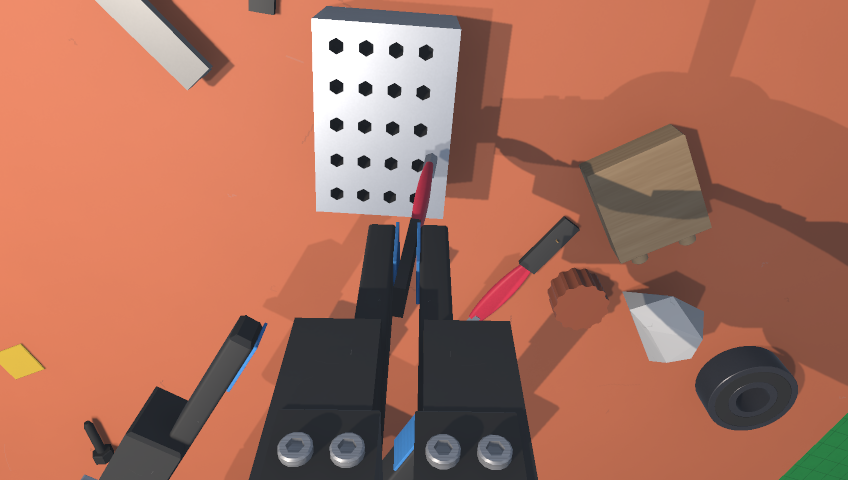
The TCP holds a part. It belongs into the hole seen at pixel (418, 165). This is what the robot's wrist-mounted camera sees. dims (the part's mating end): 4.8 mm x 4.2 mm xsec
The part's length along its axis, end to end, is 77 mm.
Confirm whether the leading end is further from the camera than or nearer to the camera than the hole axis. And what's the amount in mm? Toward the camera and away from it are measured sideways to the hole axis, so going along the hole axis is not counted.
Nearer, 5.8 mm

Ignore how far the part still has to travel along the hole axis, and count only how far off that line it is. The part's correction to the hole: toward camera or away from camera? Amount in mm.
Away from camera, 5.8 mm.

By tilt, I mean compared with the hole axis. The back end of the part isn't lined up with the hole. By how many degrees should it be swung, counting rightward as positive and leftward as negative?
+7°

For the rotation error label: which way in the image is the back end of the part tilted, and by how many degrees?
Left, 7°

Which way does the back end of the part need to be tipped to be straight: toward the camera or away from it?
The back end needs to be tipped toward the camera.

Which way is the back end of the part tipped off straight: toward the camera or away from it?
The back end is tipped away from the camera.

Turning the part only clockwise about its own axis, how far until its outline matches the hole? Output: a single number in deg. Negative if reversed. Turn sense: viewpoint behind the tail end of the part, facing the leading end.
-2
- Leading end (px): (431,158)
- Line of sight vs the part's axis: 27°
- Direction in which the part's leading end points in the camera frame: [0.11, -0.57, 0.81]
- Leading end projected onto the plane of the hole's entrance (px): (431,150)
